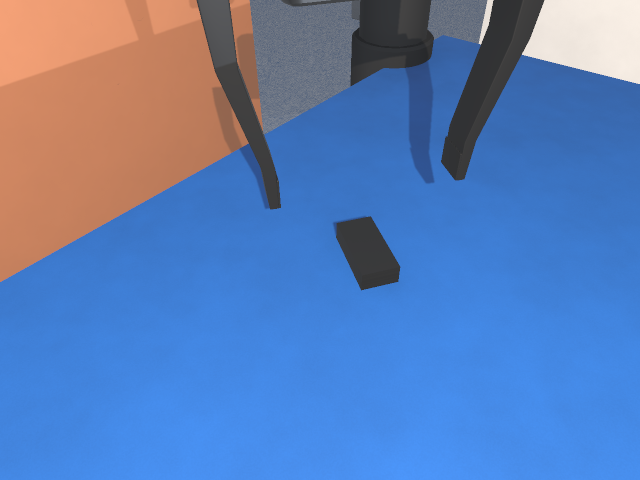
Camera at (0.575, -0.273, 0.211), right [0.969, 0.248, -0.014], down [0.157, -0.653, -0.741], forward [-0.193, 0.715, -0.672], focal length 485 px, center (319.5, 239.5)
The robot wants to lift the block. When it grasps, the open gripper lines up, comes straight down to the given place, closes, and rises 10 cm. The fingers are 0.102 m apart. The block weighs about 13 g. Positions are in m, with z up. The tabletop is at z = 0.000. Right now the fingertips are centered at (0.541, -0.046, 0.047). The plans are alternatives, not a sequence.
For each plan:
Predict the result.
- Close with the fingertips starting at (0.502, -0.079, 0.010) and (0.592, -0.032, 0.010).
It's held firmly, and lifts cleanly.
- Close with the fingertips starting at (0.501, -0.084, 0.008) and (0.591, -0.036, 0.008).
It's held firmly, and lifts cleanly.
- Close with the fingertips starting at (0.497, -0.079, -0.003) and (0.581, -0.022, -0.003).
A finger hits the table on the way in.
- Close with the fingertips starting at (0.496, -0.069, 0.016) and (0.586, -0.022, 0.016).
The fingers miss it, and close on air.
